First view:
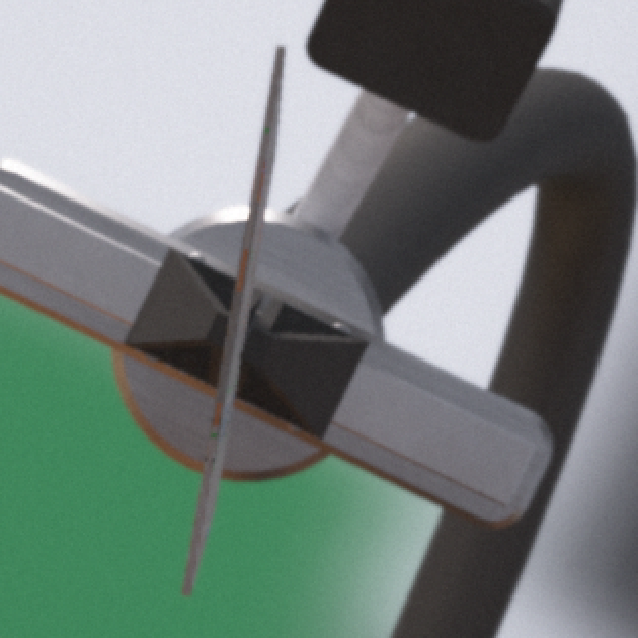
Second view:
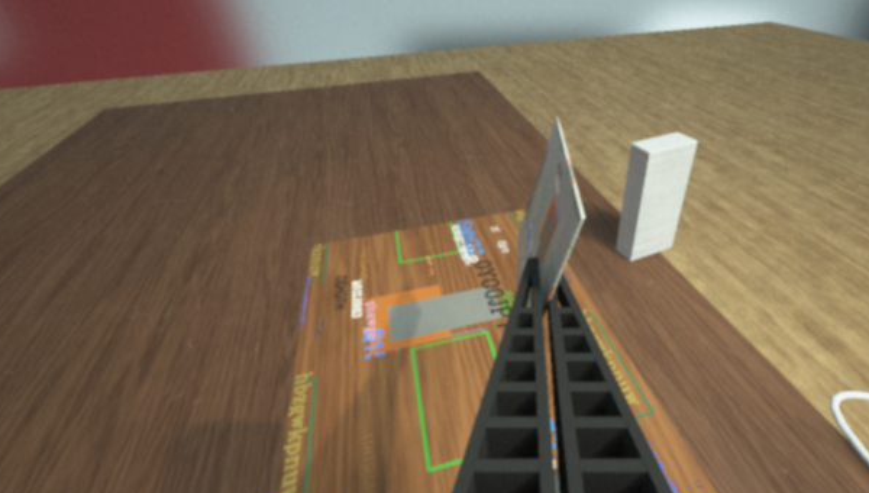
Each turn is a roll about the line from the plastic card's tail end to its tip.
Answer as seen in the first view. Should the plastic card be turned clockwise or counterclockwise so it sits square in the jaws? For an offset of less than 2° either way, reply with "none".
Clockwise
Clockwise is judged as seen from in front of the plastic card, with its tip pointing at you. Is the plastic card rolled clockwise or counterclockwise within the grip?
Counterclockwise
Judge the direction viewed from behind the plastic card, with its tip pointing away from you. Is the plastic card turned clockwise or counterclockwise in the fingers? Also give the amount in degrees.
16° clockwise
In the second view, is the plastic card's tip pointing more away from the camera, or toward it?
Away
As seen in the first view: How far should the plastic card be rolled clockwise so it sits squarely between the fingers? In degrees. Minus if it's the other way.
16
